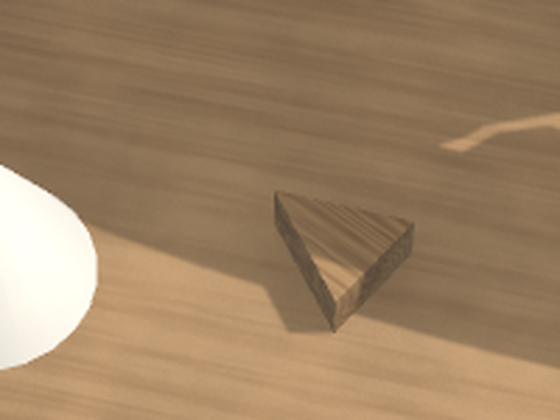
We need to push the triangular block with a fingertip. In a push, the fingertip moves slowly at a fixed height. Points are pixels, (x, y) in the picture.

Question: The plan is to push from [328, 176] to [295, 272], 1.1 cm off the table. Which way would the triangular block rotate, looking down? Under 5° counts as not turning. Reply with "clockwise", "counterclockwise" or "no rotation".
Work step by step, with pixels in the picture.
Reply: In the picture, it goes mostly down.
The center of mass is at [340, 253].
The push's line passes left of the center of mass.
Pushing down, left of the center of mass, turns it counterclockwise.
Answer: counterclockwise
